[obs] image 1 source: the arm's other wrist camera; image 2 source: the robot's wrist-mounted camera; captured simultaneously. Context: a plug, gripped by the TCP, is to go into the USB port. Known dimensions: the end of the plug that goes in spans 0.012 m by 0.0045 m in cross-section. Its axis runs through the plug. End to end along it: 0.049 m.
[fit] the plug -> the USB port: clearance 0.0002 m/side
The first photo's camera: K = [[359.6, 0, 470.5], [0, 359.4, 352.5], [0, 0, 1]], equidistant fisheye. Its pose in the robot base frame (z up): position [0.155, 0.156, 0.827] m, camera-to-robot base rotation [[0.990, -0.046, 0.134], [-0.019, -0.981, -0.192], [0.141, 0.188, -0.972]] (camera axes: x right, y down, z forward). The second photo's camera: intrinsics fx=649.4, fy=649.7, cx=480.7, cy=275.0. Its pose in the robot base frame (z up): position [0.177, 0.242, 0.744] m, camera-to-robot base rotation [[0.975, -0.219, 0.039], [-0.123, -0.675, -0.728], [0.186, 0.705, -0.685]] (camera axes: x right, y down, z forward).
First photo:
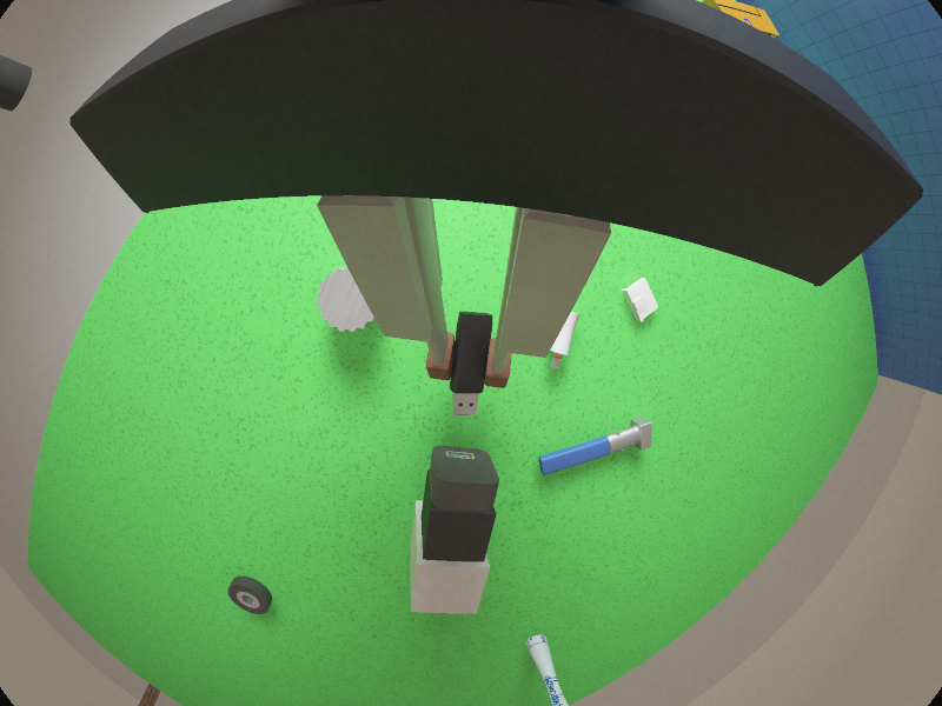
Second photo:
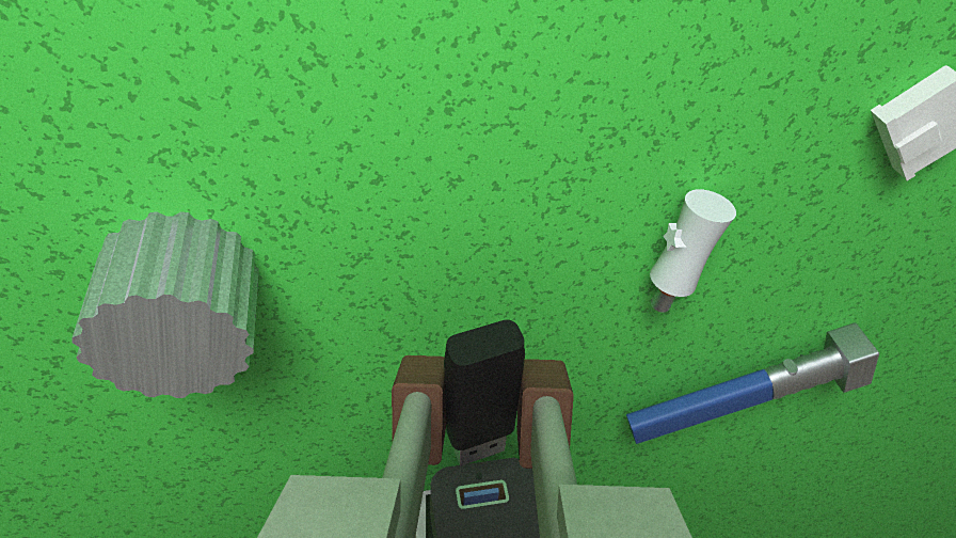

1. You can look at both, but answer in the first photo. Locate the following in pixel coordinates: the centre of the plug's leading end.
(463, 413)
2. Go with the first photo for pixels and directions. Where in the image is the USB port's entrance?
(460, 455)
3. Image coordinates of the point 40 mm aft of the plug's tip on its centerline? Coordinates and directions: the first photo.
(473, 332)
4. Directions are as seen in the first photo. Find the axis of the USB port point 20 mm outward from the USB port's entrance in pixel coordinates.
(466, 418)
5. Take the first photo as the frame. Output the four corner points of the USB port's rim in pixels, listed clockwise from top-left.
(447, 451), (471, 454), (473, 458), (448, 456)
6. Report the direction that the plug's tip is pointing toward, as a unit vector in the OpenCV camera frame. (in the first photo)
[-0.13, 0.96, 0.26]
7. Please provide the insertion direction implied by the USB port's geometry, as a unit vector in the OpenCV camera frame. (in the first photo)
[-0.17, 0.97, 0.16]
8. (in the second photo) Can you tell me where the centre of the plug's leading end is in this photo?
(479, 450)
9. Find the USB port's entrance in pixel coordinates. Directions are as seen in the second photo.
(482, 494)
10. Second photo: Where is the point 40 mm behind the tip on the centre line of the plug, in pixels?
(484, 366)
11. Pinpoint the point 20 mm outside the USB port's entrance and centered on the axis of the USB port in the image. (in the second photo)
(487, 457)
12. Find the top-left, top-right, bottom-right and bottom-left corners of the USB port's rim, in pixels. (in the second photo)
(458, 489), (502, 482), (506, 499), (461, 506)
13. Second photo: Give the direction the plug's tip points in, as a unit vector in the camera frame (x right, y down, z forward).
[-0.02, 0.63, 0.77]
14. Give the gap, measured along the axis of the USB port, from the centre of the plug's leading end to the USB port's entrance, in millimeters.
22 mm
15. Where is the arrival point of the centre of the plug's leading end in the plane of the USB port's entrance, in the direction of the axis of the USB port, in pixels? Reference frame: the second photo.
(474, 492)
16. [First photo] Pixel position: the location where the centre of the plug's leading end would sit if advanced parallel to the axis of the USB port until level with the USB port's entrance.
(456, 454)
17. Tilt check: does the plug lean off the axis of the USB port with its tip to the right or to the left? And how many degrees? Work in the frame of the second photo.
right, 1°
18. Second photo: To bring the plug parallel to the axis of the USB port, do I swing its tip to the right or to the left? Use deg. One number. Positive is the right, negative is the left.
-1
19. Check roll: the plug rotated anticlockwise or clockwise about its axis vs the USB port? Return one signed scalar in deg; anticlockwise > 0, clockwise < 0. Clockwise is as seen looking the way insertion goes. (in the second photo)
10
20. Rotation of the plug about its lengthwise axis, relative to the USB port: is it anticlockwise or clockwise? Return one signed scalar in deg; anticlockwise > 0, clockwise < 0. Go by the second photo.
10
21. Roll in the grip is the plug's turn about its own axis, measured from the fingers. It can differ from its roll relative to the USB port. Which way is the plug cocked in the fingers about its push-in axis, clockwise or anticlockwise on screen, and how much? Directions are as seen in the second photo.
anticlockwise, 22°
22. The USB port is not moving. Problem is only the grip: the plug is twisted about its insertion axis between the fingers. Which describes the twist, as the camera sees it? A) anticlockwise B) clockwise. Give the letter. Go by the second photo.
A
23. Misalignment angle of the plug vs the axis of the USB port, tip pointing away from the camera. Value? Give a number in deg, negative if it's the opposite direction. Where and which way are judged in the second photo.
6
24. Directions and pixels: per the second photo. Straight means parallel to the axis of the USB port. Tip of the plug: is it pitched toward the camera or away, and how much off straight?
Away, 6°
